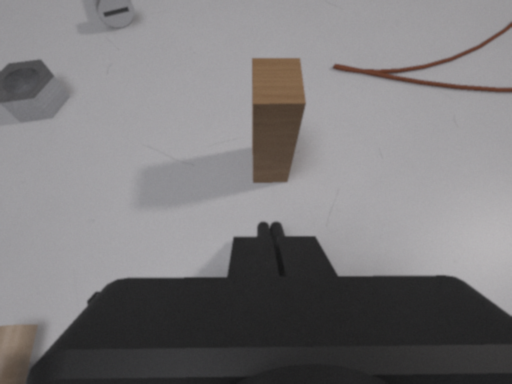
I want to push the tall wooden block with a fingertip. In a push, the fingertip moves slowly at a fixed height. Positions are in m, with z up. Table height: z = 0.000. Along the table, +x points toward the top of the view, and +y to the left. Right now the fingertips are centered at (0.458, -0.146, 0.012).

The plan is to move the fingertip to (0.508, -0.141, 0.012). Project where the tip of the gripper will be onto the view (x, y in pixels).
(259, 161)

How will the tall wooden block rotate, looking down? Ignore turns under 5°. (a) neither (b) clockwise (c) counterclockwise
b
